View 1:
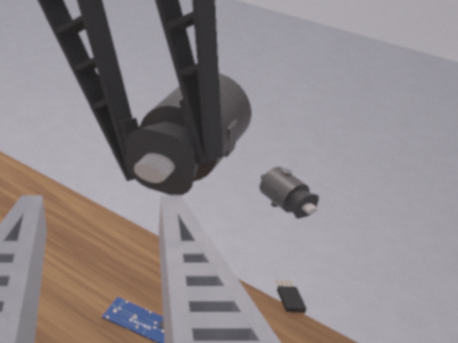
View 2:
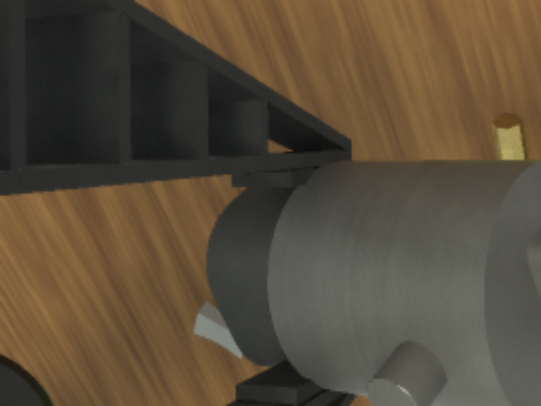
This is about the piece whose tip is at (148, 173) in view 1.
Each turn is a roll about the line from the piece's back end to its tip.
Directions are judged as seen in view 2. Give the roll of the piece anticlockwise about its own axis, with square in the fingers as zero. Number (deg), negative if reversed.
30
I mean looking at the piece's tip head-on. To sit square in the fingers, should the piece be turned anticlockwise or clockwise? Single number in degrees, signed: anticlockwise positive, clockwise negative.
30
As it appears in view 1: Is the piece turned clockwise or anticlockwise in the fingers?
clockwise
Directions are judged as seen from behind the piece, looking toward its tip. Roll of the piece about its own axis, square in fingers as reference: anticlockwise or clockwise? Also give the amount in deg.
30 degrees anticlockwise
